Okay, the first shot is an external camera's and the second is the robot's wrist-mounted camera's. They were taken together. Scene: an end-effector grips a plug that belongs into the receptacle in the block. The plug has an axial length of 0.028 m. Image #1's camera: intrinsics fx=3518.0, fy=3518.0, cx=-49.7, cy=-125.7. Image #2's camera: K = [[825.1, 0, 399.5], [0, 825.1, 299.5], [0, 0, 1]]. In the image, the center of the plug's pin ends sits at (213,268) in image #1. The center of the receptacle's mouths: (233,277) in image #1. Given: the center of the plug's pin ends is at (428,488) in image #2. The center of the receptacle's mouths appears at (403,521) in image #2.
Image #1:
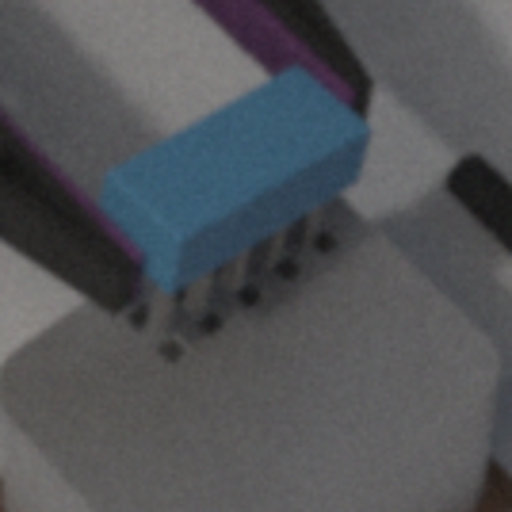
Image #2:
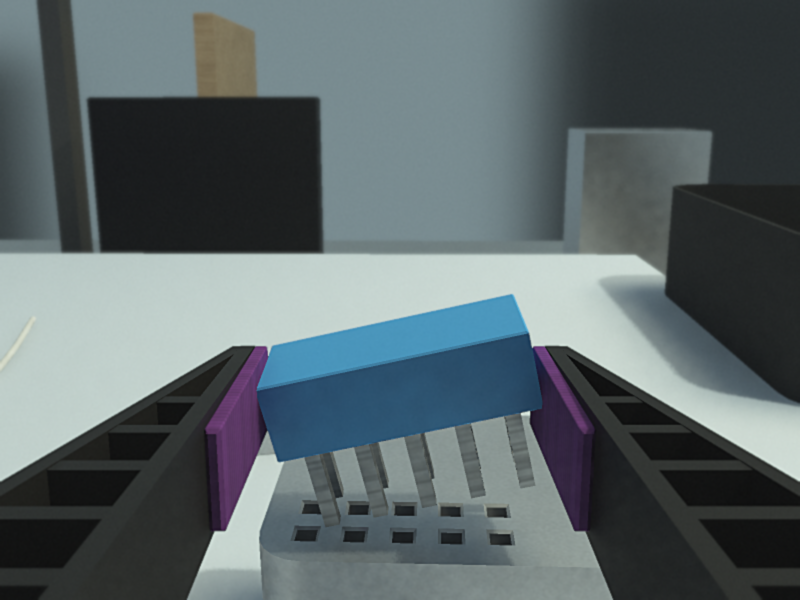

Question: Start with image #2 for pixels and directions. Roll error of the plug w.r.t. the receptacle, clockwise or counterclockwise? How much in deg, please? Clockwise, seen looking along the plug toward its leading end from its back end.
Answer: 2.2 degrees counterclockwise
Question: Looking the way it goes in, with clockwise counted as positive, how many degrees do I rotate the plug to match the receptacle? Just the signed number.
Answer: +2.2
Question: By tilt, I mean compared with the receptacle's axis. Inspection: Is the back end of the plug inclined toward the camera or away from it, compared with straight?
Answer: The back end is inclined 1.9° toward the camera.
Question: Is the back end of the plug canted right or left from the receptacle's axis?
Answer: left
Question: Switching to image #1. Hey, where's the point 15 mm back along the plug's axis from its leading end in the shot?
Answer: (228,204)
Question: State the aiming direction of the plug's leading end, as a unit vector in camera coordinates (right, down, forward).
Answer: [-0.11, 0.74, 0.66]
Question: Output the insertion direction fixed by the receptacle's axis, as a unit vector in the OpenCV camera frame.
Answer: [0.05, 0.62, 0.78]
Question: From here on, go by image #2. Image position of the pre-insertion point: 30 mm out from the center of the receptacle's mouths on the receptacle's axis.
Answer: (403,356)
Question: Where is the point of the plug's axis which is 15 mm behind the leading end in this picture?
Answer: (408,409)
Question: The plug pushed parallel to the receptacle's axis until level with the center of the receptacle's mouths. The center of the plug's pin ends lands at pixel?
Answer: (428,522)
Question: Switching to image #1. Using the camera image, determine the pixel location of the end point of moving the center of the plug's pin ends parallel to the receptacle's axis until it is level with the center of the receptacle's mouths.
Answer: (212,290)
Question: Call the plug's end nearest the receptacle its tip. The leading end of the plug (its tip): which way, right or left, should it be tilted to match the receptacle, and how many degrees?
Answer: Right, 8.0°
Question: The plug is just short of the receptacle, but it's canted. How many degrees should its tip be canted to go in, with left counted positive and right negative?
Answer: -8.0°
